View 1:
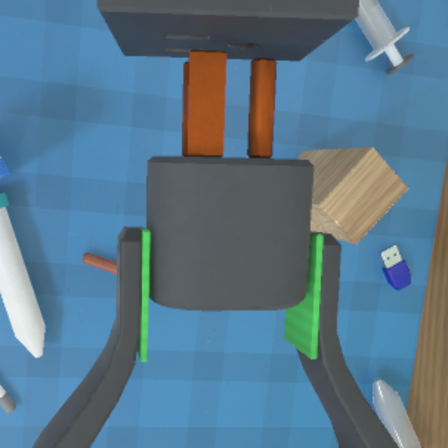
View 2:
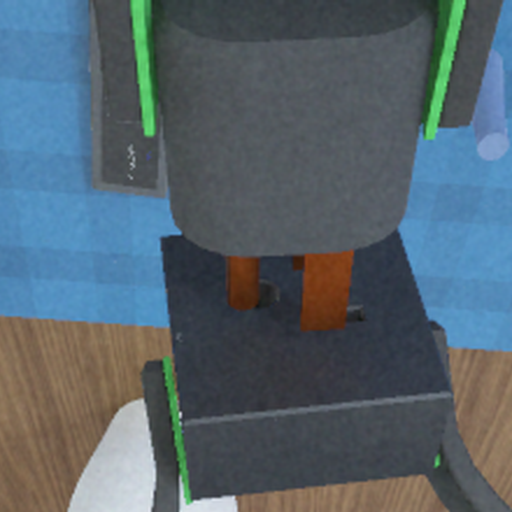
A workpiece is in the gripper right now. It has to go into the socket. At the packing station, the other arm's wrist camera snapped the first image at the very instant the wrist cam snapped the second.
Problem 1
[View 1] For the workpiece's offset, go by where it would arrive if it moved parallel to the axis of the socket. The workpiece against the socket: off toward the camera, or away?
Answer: toward the camera
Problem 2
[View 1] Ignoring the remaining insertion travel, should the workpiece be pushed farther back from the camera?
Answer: Yes.
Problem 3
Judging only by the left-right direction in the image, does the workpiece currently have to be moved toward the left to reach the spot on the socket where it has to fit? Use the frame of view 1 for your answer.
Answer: Yes
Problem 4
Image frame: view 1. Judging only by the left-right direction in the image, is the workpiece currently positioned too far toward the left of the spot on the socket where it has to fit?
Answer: No
